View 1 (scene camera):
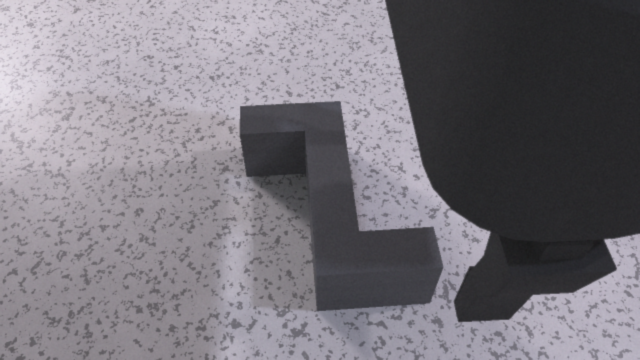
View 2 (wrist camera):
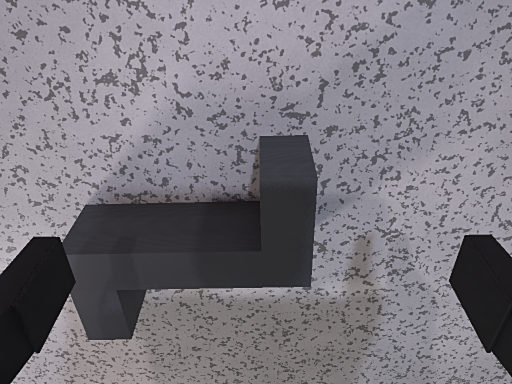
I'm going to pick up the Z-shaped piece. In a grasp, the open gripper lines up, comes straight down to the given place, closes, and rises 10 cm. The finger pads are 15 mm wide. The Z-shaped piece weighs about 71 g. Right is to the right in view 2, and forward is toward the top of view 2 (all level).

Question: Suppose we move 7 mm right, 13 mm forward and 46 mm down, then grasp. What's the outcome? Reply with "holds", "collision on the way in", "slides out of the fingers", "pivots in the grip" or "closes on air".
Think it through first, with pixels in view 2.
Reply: Open fingertips: (136, 128) and (428, 126)
Their height above the table: 17 mm
Way in: clear.
Between the pads: nothing. They close 4 mm to the side of it.
Answer: closes on air

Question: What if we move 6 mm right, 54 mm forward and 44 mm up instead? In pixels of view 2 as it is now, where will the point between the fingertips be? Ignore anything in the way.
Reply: (354, 123)
